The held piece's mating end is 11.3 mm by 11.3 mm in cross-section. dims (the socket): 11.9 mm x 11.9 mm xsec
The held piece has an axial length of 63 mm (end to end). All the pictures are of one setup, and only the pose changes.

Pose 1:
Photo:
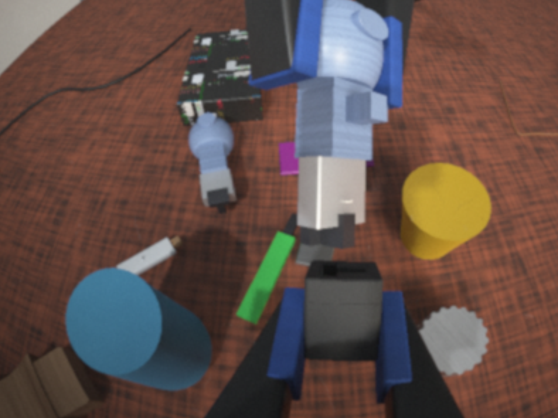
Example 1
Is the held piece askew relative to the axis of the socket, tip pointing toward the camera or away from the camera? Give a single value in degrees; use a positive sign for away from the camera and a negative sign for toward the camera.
0.0
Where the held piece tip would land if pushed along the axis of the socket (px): (331, 273)

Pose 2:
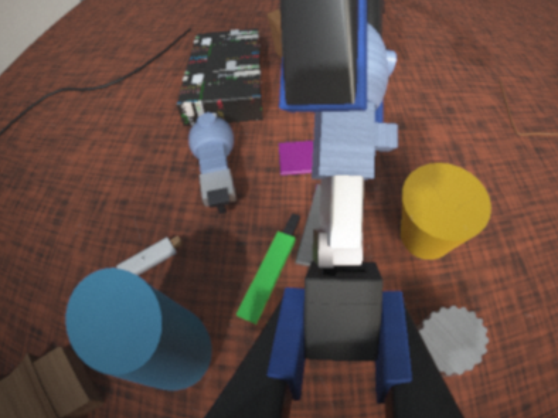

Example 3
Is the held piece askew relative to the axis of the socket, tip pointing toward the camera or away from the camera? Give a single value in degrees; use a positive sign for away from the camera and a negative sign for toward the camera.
-4.6
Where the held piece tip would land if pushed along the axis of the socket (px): (336, 274)

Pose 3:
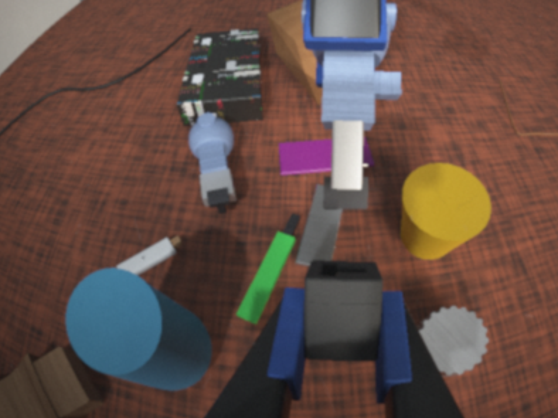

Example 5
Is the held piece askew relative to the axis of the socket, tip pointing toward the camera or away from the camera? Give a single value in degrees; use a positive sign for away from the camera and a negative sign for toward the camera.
0.0
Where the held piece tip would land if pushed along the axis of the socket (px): (343, 269)

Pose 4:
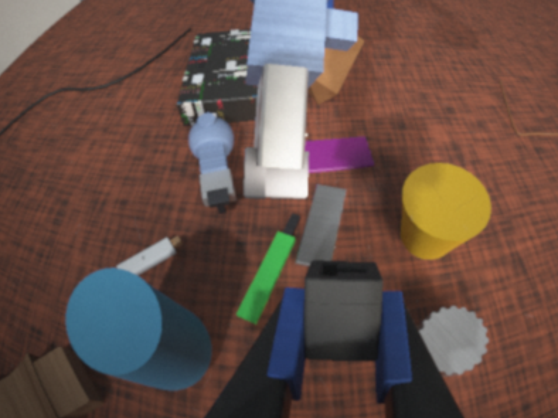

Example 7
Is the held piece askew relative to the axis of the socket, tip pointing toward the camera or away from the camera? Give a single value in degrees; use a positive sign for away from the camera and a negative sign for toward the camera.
+2.0
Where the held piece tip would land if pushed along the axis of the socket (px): (272, 304)

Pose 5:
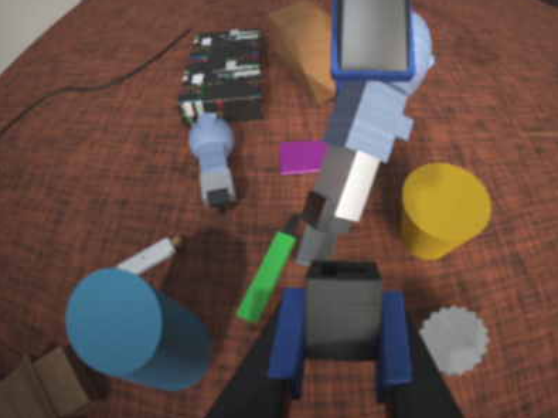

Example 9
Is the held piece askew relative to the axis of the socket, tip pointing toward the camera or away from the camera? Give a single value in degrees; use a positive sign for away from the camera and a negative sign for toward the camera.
+0.6
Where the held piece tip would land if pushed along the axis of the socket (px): (324, 268)
